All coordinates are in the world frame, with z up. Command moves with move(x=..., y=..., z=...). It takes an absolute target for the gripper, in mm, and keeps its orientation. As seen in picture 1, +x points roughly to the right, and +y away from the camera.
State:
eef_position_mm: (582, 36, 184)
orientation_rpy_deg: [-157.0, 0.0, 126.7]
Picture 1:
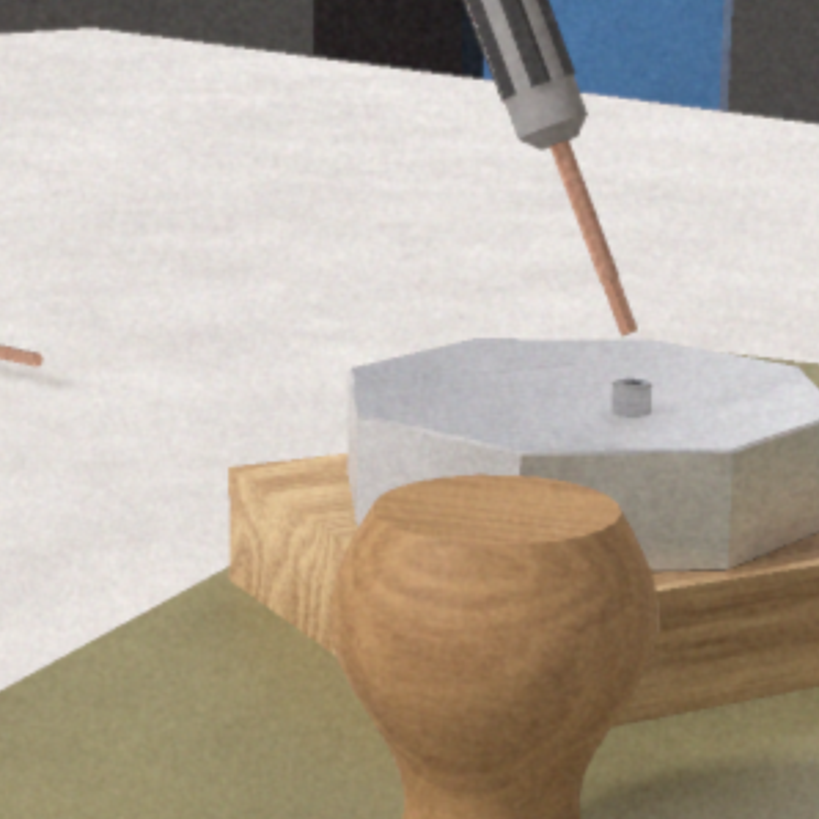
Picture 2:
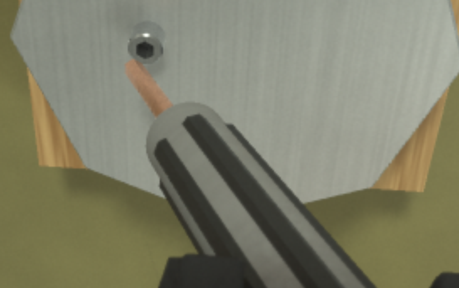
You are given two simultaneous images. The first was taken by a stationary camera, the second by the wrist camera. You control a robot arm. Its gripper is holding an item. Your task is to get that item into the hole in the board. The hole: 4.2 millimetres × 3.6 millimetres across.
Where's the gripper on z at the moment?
184 mm

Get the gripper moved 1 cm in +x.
move(x=592, y=36, z=184)
